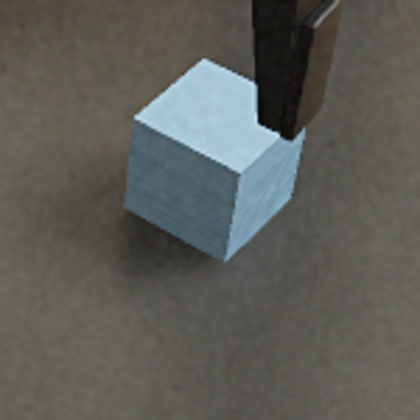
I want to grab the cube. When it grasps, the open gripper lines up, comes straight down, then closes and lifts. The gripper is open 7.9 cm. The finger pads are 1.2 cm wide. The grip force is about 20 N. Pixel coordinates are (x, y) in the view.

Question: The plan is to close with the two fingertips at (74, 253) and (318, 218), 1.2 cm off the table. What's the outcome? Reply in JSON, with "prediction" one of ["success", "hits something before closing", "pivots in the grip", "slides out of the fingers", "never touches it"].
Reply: {"prediction": "slides out of the fingers"}
